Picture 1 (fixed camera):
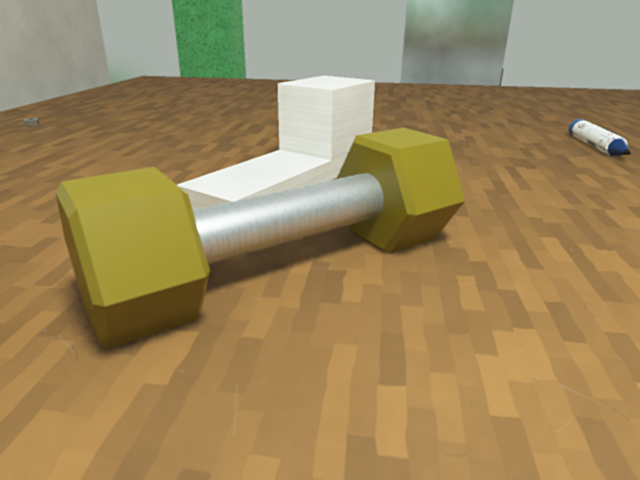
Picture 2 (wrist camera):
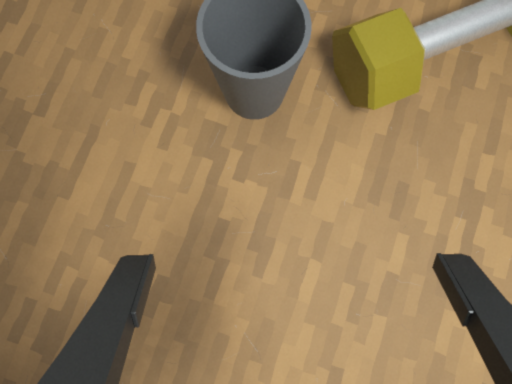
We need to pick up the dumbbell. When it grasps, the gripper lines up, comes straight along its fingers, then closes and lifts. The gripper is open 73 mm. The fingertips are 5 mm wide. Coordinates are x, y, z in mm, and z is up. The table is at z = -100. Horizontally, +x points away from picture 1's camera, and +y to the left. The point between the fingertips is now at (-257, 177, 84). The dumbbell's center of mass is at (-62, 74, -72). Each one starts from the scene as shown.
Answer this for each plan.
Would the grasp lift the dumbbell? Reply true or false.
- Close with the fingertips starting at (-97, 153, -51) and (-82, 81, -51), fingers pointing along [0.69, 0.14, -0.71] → false
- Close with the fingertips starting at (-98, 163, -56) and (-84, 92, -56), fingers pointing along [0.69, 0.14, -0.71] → false
